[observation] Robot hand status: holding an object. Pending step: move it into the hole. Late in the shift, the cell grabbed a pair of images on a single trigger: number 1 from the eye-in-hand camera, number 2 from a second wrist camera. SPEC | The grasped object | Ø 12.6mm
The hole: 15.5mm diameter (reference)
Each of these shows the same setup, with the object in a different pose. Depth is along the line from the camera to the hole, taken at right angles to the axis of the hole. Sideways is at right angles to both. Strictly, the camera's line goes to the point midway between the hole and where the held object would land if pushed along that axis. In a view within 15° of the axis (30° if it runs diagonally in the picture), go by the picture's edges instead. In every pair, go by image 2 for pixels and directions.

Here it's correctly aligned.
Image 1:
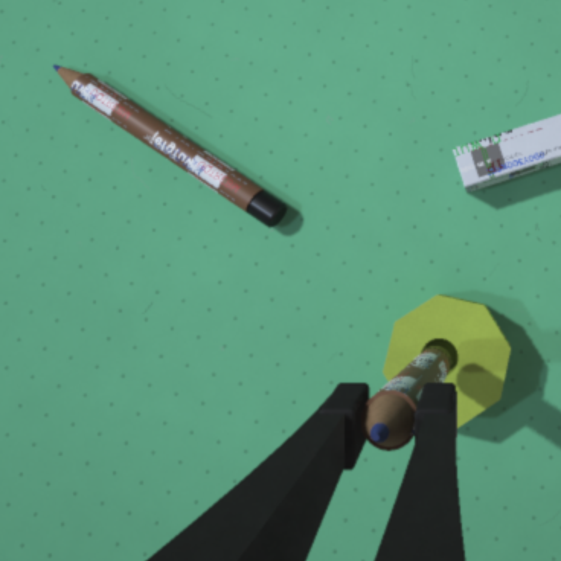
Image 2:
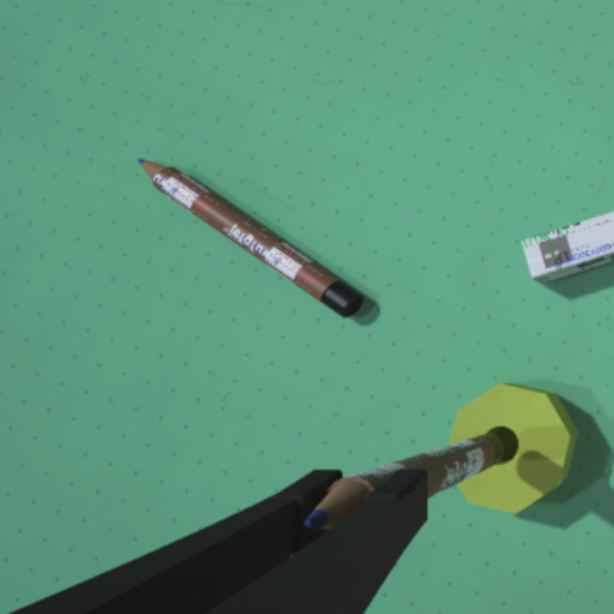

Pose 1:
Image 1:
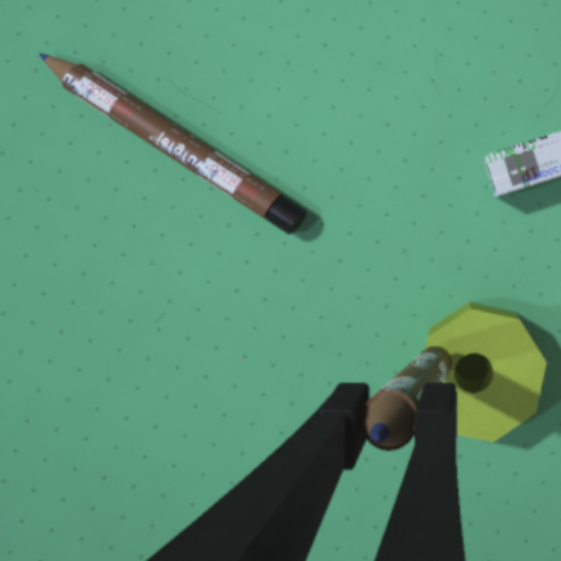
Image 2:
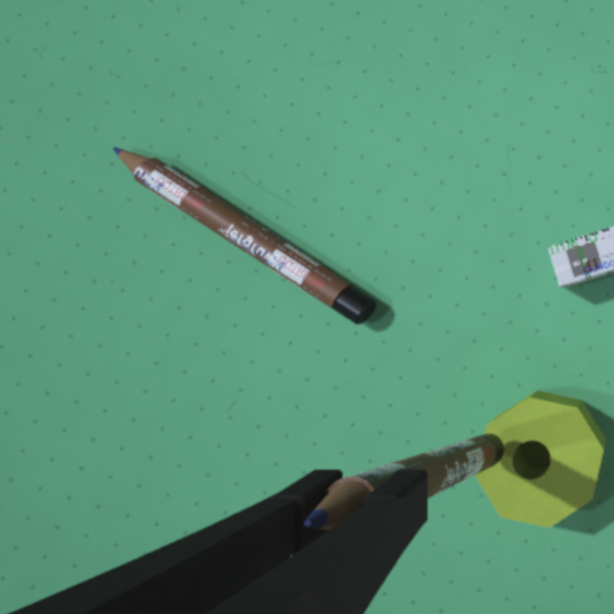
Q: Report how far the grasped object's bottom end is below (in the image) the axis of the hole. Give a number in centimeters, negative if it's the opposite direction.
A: -0.66

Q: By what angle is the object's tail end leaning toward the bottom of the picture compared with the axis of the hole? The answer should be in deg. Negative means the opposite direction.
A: -6.1

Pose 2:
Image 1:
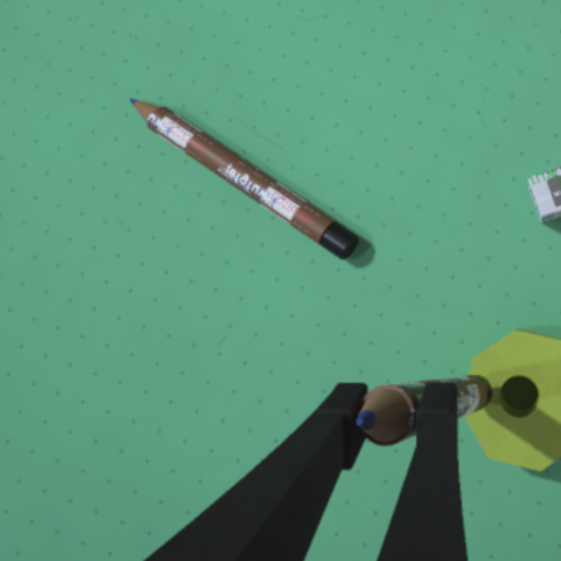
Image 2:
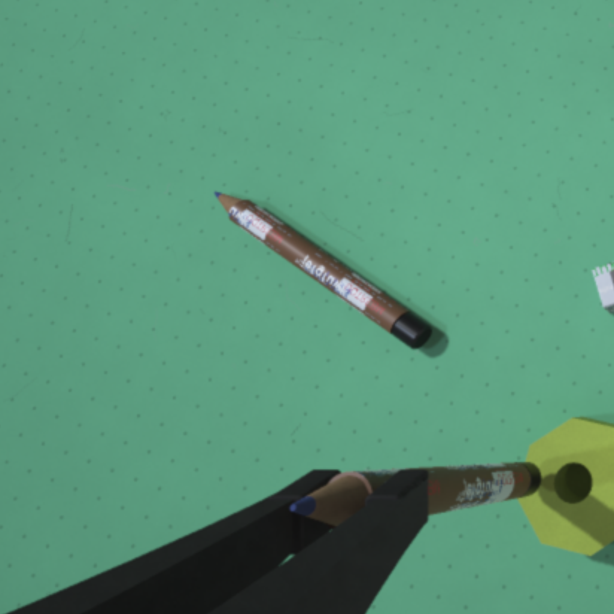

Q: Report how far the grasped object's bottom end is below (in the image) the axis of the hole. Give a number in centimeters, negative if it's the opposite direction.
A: -0.25

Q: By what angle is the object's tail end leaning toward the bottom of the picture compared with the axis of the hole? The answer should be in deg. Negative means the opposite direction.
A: -3.6

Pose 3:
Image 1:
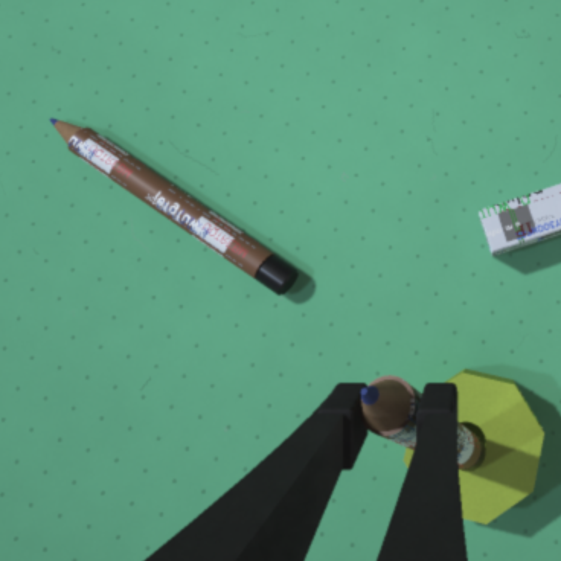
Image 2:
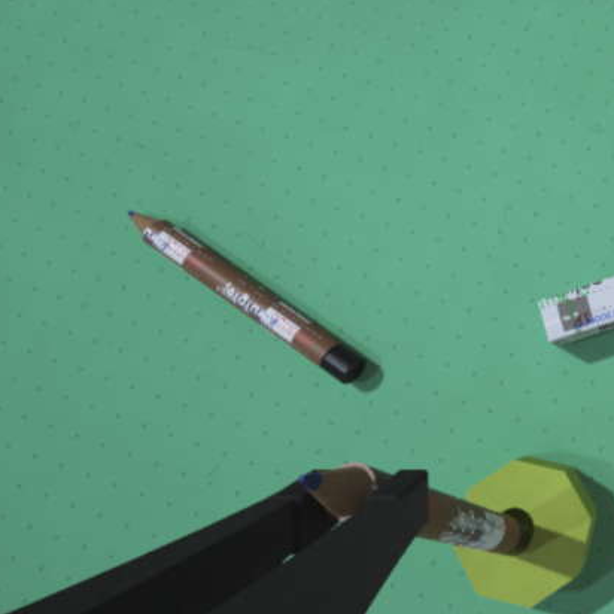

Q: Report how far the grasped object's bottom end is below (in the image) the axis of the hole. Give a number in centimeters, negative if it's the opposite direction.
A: 0.25

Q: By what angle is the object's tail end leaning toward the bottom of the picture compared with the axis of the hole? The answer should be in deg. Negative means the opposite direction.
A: -15.0

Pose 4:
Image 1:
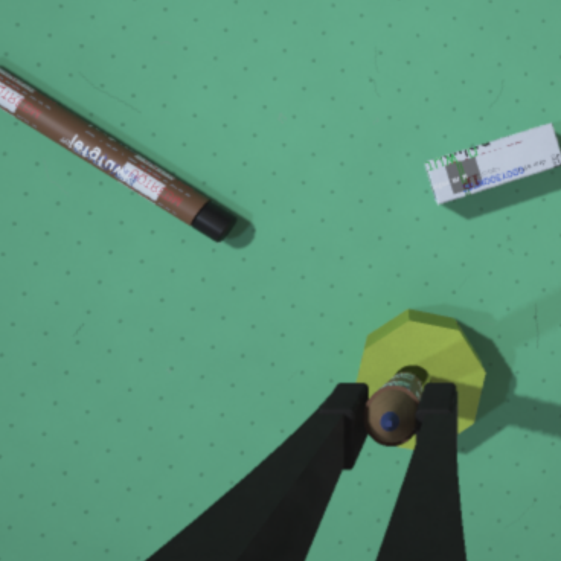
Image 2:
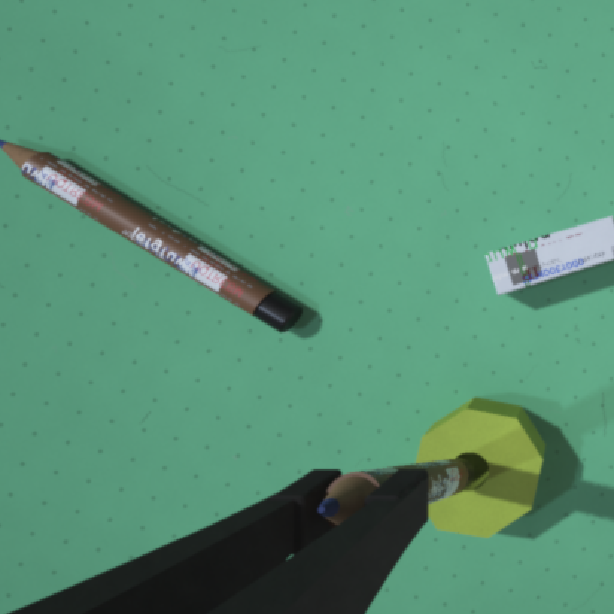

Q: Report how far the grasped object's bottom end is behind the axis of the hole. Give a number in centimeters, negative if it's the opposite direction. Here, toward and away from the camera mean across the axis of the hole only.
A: -0.05

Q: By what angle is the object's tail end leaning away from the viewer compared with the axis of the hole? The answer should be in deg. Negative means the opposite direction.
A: -12.6
